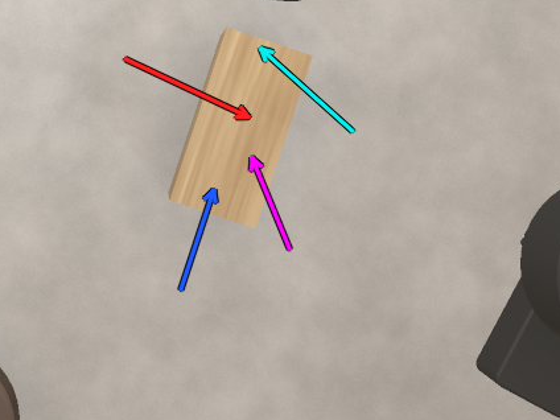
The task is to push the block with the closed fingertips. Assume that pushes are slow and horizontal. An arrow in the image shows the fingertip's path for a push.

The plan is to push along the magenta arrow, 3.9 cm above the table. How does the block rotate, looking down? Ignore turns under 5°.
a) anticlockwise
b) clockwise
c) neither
b
